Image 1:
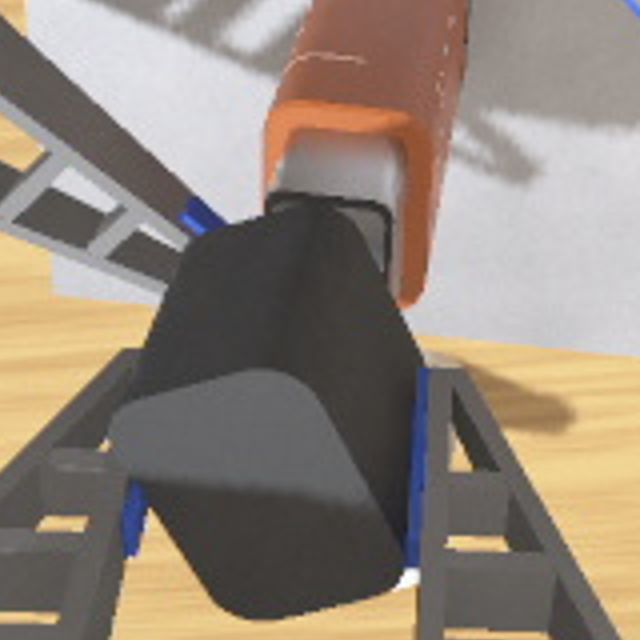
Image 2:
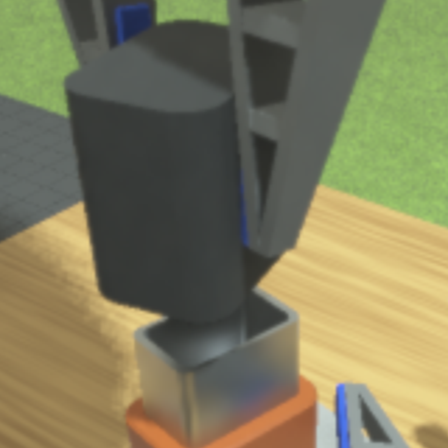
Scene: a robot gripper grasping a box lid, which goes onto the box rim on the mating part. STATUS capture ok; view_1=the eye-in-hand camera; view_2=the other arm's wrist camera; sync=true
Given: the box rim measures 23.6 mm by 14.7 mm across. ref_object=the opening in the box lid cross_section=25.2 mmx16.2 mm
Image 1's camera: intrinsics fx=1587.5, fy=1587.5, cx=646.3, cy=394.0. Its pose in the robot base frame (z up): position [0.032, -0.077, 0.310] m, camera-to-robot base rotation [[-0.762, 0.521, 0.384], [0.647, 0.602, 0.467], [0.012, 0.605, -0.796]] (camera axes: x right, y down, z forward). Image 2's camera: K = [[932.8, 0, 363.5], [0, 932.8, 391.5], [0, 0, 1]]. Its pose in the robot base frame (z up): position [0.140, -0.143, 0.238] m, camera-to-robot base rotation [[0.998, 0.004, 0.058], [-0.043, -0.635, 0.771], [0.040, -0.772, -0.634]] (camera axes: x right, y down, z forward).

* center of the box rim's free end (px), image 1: [327, 281]
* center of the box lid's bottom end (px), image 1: [310, 327]
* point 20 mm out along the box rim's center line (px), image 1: [299, 383]
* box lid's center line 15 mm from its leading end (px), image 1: [287, 410]
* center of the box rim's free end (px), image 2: [217, 324]
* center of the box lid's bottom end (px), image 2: [201, 261]
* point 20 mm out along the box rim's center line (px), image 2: [209, 211]
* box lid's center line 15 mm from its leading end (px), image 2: [193, 167]
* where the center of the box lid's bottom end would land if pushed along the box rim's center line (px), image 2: [207, 329]
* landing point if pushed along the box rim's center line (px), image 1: [327, 267]
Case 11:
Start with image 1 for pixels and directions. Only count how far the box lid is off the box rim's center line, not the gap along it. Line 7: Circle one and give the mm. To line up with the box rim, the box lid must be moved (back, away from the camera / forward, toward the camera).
Back, away from the camera, 2.0 mm
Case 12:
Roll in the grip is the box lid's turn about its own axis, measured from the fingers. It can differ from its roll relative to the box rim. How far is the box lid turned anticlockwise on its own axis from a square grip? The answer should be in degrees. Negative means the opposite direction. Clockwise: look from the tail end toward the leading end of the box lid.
25
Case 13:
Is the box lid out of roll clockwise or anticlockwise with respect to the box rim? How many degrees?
25 degrees anticlockwise
